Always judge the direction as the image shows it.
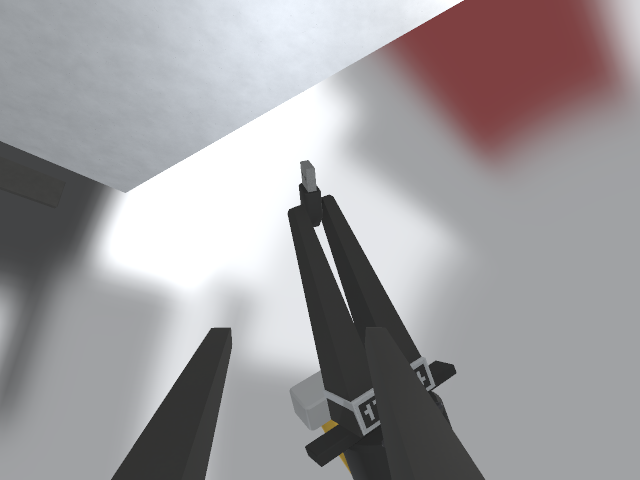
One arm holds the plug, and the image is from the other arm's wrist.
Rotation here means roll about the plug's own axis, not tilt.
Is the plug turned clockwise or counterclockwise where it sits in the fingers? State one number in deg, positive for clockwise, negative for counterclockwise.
18

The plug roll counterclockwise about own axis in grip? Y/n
No
